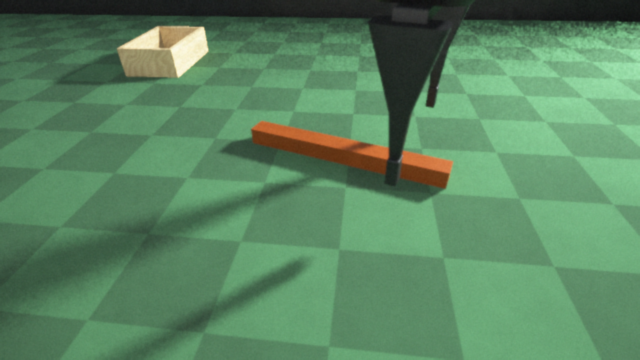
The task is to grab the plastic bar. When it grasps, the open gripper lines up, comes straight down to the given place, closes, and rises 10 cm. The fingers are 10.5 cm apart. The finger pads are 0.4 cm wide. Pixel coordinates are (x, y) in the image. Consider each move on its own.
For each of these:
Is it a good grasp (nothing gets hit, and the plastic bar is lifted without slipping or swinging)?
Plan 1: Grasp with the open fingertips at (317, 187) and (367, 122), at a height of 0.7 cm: Yes
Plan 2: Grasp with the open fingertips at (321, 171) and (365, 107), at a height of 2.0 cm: No
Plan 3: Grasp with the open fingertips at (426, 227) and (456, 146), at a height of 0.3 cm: Yes
